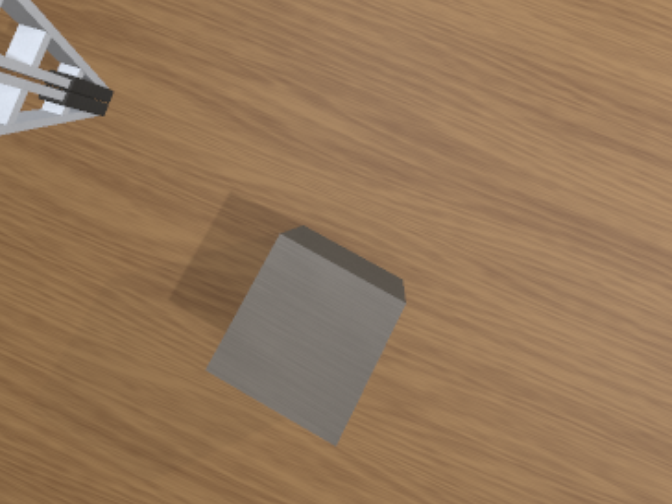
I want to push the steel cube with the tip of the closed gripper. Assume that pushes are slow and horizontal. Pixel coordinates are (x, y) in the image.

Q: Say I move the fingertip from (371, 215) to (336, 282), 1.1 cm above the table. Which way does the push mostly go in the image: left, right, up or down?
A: down

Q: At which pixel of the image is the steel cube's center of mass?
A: (317, 318)

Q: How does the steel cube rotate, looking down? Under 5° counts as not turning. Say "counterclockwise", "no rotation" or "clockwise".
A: no rotation
